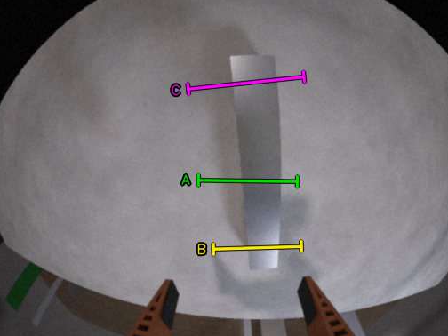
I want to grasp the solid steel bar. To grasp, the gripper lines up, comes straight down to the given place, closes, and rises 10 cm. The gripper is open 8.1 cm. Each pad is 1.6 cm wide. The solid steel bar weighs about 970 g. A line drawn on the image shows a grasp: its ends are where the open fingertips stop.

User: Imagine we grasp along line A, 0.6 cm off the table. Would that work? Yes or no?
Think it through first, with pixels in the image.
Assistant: Open fingertips: (198, 180) and (297, 181)
Way in: clear.
The fingers overlap it by 2.1 cm from their tips.
Width at the pads: 2.6 cm
Once gripped, the pads press on it head-on.
Weight: about 970 g
Center of mass: (259, 175), 0.6 cm horizontally from the middle of where it's gripped
The pads can hold that.
Answer: Yes
